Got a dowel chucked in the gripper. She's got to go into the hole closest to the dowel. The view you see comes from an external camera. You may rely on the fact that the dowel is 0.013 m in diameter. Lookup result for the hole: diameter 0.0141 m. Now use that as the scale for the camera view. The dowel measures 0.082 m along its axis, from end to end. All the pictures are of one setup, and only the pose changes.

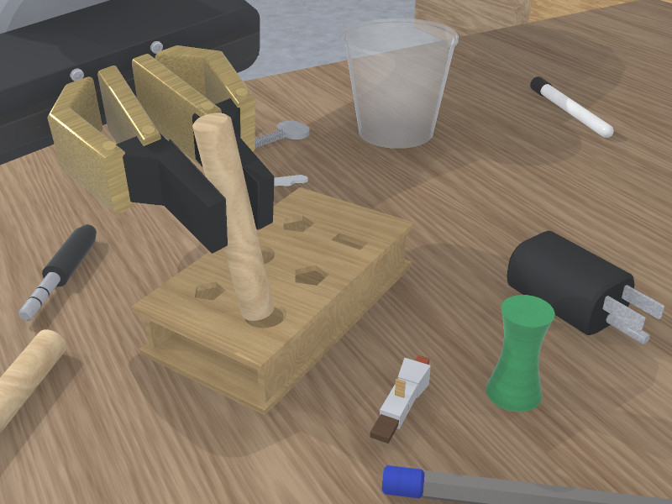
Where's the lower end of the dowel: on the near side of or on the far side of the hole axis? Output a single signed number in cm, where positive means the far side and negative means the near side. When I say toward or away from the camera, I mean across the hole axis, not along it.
0.0

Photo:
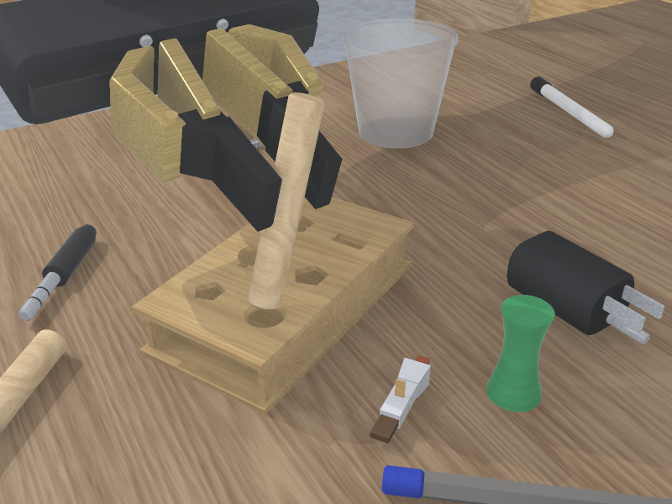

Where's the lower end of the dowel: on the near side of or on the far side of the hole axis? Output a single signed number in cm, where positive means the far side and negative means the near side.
0.0

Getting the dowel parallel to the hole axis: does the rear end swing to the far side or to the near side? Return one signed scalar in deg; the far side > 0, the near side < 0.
-10

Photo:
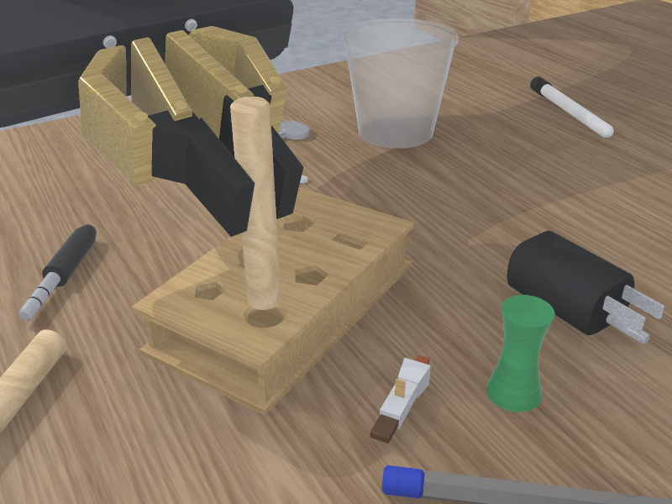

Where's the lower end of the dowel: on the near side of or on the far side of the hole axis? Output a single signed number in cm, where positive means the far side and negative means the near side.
0.0

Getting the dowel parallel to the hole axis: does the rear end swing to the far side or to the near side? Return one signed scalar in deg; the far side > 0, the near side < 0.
0
